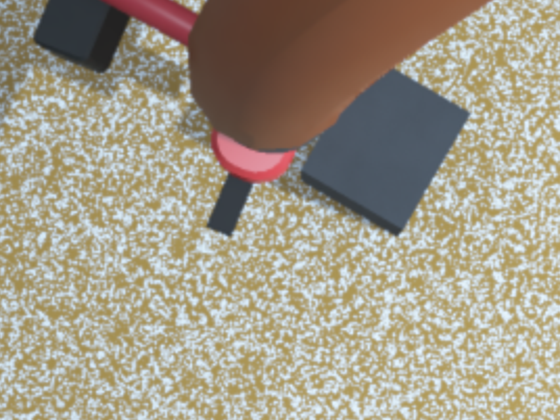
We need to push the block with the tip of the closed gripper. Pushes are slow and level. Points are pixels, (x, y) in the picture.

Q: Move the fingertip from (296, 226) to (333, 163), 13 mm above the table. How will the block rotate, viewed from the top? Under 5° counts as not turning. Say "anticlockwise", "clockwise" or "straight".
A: clockwise
